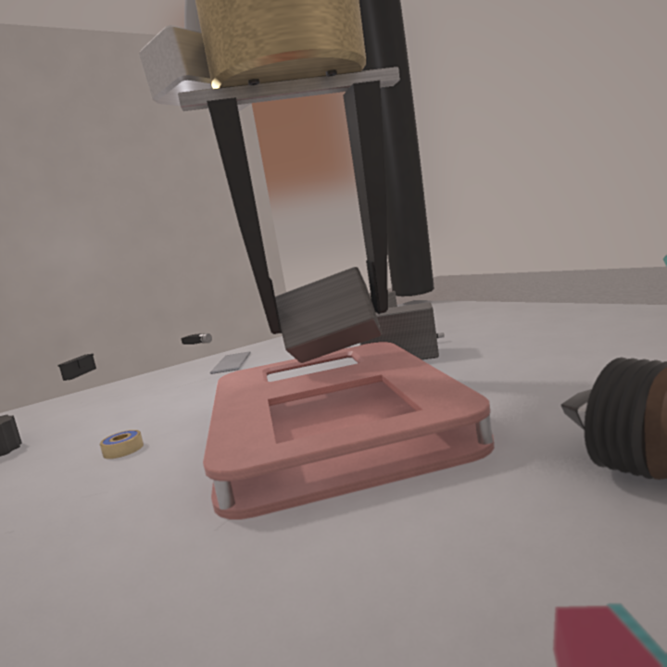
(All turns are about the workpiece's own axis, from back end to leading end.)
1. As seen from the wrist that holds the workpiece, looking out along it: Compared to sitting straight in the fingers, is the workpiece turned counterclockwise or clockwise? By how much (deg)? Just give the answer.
Clockwise, 19°

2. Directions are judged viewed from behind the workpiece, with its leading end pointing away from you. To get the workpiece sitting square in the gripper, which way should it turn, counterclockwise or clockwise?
Counterclockwise

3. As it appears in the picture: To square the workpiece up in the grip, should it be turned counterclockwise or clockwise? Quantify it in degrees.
Clockwise, 19°
